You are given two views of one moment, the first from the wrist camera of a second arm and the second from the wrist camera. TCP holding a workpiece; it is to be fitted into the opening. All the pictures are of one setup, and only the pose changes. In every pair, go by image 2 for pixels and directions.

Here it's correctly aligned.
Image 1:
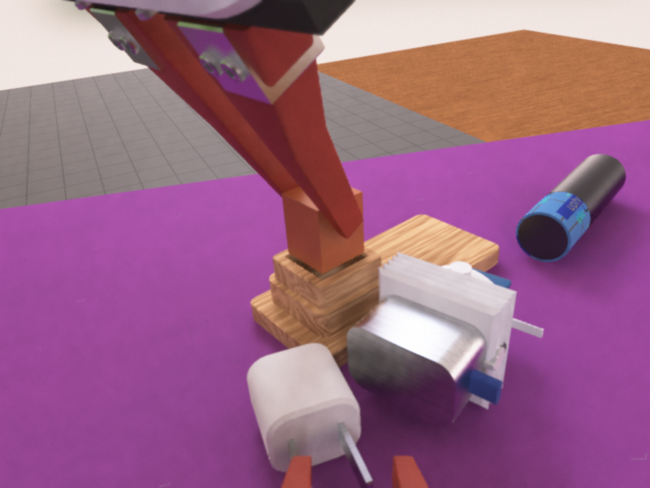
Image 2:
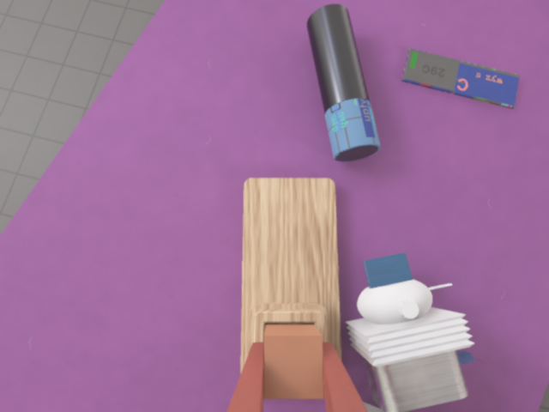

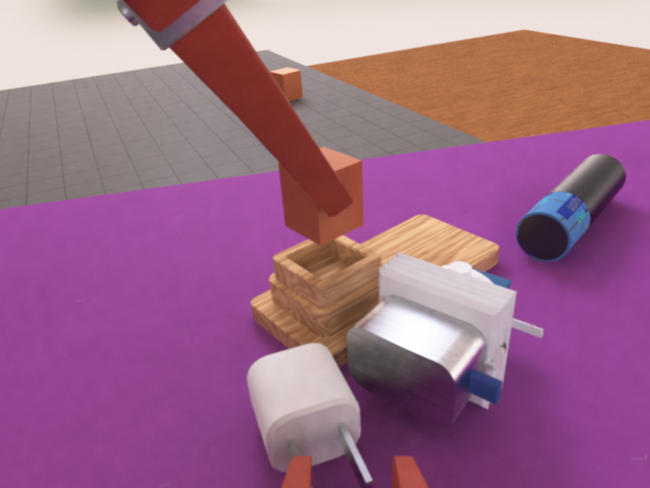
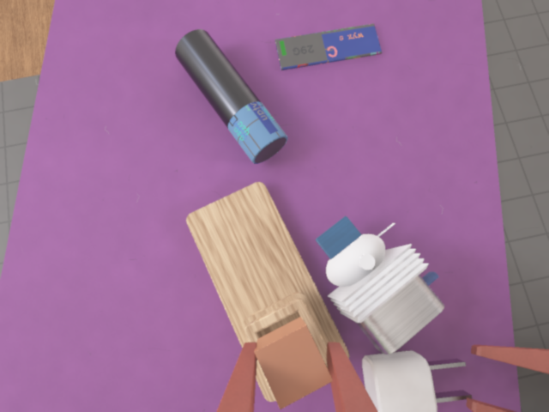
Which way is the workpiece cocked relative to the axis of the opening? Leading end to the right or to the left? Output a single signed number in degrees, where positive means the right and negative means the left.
0

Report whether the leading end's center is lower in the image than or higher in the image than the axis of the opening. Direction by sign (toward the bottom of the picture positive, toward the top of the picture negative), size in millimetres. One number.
0.1

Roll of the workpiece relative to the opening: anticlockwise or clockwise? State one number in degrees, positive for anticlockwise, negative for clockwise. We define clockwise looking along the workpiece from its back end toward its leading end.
0

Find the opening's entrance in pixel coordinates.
(287, 344)

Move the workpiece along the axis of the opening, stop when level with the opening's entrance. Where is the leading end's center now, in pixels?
(288, 344)

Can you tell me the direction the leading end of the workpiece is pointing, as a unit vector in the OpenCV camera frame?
[0.00, 0.21, 0.98]

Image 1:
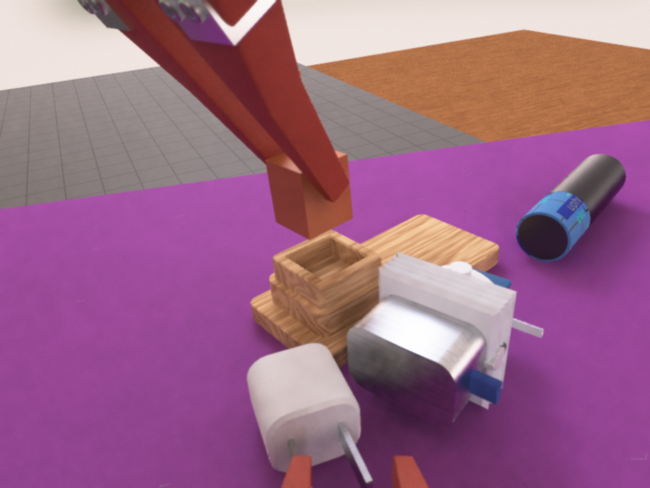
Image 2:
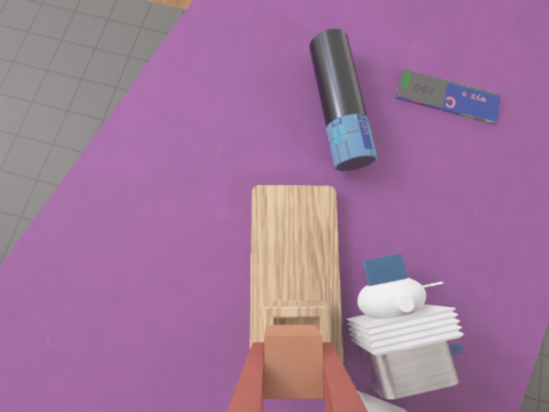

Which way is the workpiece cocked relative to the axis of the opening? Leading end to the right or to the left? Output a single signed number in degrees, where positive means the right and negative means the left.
1

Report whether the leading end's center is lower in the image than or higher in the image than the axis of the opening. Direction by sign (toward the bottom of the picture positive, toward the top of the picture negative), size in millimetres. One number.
1.0

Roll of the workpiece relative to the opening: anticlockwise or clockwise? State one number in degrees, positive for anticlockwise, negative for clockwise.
0

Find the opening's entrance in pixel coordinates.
(297, 342)

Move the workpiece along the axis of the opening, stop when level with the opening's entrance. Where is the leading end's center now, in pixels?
(288, 344)

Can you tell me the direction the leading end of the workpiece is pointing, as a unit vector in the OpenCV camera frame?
[0.00, 0.20, 0.98]

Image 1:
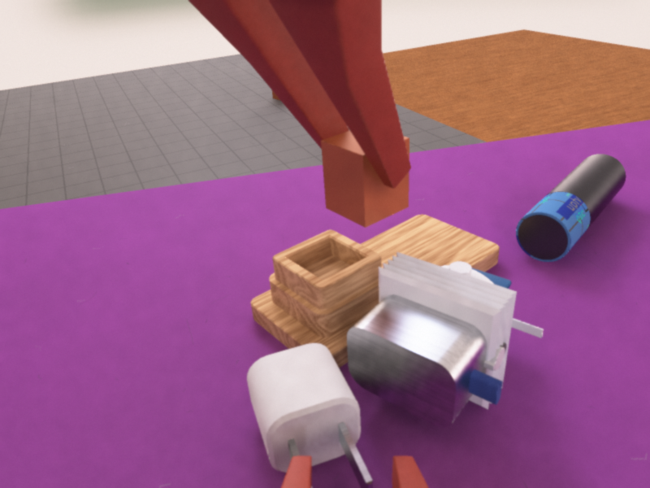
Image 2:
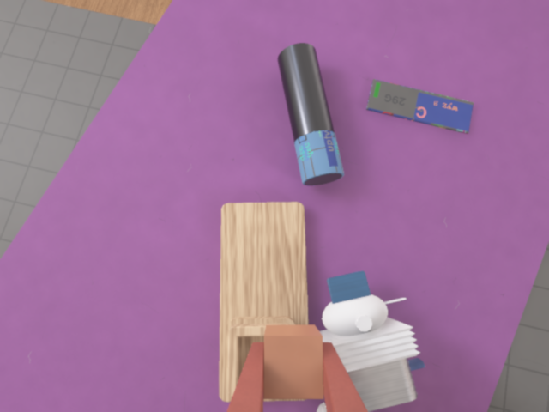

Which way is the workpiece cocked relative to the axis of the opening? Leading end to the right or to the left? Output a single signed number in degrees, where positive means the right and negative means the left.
0

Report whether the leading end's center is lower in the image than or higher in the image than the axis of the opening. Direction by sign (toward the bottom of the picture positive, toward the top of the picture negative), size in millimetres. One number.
-7.9

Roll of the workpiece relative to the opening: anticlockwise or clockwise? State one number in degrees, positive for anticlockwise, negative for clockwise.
-1

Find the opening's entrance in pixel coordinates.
(260, 360)

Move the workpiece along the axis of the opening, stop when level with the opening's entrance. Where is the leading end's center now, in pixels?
(288, 340)

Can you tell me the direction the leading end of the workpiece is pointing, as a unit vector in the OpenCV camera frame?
[0.00, 0.19, 0.98]

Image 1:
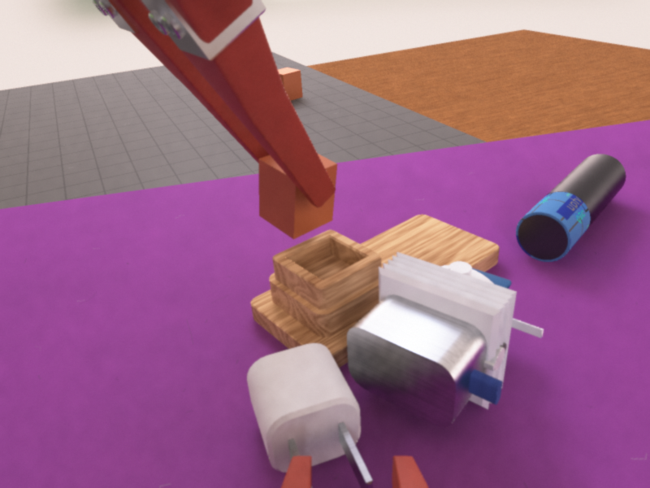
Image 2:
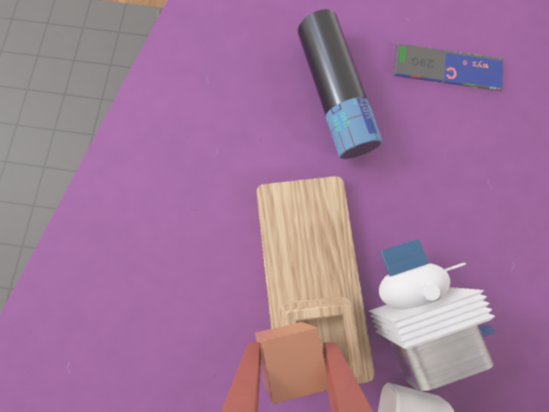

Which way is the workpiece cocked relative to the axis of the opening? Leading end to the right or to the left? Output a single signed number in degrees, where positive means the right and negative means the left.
-9

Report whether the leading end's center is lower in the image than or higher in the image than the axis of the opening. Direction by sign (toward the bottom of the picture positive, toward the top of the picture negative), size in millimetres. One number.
1.6

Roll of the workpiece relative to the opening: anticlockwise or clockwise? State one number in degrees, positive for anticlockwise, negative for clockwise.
4

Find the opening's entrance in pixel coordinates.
(323, 343)

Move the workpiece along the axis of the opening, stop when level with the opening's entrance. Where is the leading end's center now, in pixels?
(282, 347)

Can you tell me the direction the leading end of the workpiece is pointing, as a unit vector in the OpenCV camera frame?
[-0.15, 0.24, 0.96]
